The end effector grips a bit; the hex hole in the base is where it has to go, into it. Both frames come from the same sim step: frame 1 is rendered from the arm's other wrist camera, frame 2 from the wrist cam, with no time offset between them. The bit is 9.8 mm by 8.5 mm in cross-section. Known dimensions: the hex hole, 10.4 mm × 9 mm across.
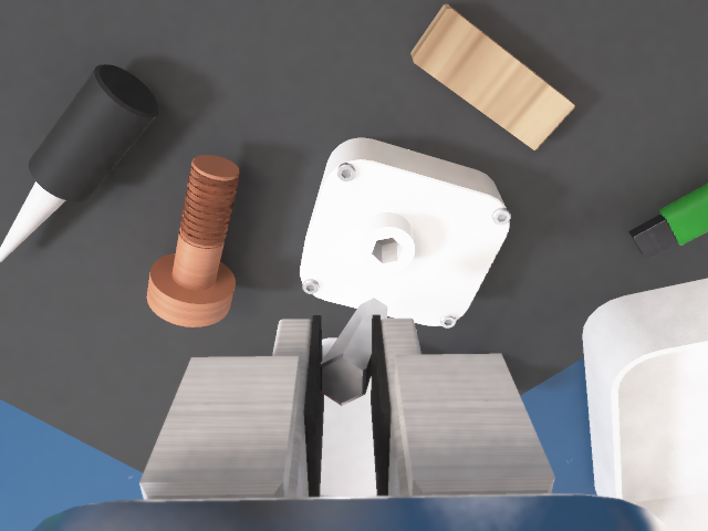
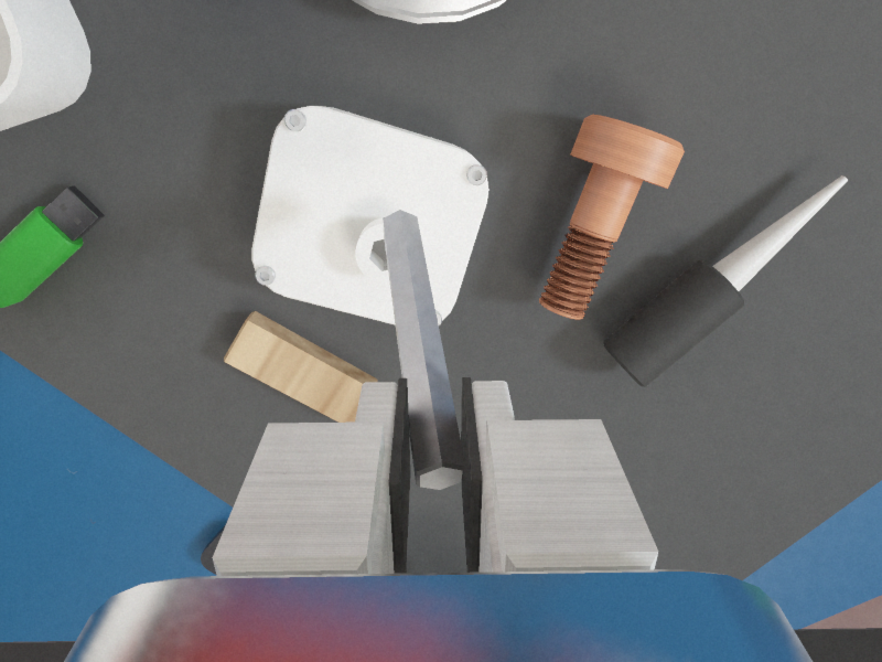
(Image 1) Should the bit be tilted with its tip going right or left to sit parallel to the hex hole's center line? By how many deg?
4 degrees left

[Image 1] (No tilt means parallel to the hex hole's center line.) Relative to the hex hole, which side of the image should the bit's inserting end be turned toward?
Left

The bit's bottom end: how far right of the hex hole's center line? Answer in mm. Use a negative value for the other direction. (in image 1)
-5

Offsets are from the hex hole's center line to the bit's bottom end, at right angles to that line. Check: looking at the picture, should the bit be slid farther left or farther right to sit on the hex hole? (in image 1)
Farther right

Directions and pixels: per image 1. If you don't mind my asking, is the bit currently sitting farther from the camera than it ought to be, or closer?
farther

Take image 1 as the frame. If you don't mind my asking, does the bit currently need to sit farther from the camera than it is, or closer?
closer

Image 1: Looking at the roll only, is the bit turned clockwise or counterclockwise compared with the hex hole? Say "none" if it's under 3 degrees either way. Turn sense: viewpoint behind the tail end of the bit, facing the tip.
Counterclockwise

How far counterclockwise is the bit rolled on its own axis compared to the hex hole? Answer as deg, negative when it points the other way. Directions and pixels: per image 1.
17

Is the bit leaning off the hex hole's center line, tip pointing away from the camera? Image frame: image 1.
Yes

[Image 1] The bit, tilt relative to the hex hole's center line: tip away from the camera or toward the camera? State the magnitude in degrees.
28 degrees away

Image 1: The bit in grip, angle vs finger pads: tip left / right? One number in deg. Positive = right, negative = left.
8

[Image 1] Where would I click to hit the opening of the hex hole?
(387, 250)

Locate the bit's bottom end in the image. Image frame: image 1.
(373, 313)

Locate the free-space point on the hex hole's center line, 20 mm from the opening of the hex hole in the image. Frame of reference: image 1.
(389, 287)

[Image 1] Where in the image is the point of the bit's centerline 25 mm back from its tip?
(365, 329)

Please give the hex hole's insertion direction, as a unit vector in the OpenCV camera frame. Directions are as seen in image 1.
[0.02, -0.56, 0.83]

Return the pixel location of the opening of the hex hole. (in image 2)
(386, 254)

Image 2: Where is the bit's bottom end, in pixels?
(399, 223)

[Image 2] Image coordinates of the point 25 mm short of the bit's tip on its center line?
(411, 294)

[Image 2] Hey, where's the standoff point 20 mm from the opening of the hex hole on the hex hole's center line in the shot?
(383, 273)

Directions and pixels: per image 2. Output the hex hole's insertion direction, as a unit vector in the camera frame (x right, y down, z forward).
[-0.05, -0.36, 0.93]

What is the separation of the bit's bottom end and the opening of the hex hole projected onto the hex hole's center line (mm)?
17

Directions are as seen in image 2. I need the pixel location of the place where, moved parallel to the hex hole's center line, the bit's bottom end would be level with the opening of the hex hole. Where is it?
(401, 212)

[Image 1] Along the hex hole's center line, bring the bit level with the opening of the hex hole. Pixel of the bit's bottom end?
(372, 280)
